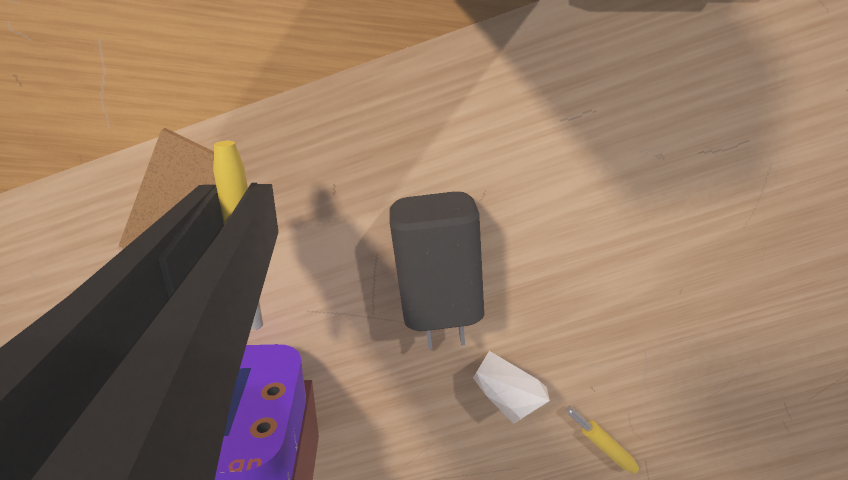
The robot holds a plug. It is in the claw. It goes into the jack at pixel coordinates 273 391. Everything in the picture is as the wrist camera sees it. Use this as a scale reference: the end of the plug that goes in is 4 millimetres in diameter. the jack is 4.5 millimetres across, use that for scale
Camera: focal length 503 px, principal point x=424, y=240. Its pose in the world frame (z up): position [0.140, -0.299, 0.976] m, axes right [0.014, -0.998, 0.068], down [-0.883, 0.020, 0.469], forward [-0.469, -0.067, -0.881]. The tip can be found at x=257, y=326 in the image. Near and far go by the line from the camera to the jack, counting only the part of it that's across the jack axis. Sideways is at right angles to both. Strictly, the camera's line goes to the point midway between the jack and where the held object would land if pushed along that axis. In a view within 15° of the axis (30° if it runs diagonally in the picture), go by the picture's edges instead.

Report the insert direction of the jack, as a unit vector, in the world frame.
[-1.00, 0.00, 0.00]
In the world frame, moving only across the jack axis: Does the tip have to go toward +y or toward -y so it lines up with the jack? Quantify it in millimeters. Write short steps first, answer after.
Move to the right ≈ 1.6 mm, along [0.00, -0.95, -0.30]
Move further from the camera ≈ 7.3 mm, along [0.00, 0.30, -0.95]
y: 1.6 × -0.95 + 7.3 × 0.3 = 0.7 mm
Answer: +y, 0.7 mm
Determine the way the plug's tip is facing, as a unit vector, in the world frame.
[-1.00, 0.00, 0.00]
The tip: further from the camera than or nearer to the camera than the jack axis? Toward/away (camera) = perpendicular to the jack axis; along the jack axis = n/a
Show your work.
Tip at x=257, y=326, jack at x=273, y=391
Gap along the axis ≈ 34.8 mm
Pushed straight in, it lands at x=271, y=406
Its miss has a component of 14.7 px nearer to the camera
Scale that way ≈ 2.0 px/mm
Offset = 14.7 / 2.0 = 7.4 mm
Answer: Nearer
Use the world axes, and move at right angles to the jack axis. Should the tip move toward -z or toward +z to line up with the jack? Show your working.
Move to the right ≈ 1.6 mm, along [0.00, -0.95, -0.30]
Move further from the camera ≈ 7.3 mm, along [0.00, 0.30, -0.95]
z: 1.6 × -0.3 + 7.3 × -0.95 = -7.4 mm
Answer: -z
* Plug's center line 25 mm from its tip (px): x=244, y=258
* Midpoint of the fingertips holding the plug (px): x=241, y=206
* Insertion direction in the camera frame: [-0.01, 0.88, 0.47]
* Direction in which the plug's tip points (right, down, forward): [-0.01, 0.88, 0.47]
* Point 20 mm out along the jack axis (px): x=265, y=347
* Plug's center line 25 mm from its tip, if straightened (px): x=244, y=258
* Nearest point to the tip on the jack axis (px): x=260, y=312
